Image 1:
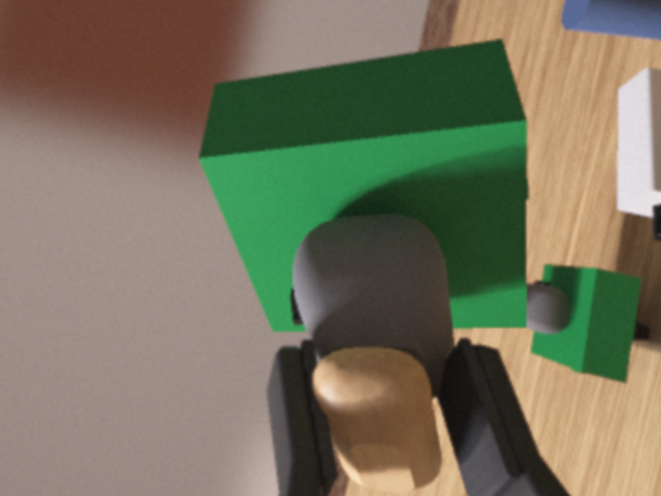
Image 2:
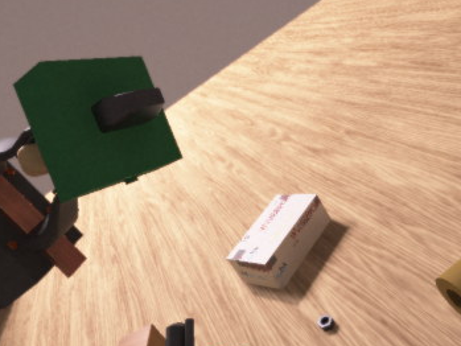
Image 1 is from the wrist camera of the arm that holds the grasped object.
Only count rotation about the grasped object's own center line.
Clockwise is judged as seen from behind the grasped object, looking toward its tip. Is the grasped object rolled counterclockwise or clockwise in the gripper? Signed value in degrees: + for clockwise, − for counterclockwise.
-20
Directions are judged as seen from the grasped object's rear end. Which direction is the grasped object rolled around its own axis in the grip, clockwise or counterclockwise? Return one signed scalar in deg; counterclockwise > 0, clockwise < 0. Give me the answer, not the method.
20
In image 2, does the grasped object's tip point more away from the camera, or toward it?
toward
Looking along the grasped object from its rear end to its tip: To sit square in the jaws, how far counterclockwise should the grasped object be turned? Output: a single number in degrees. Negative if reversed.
-20
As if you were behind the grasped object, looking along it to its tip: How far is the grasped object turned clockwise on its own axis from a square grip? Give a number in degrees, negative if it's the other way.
-20
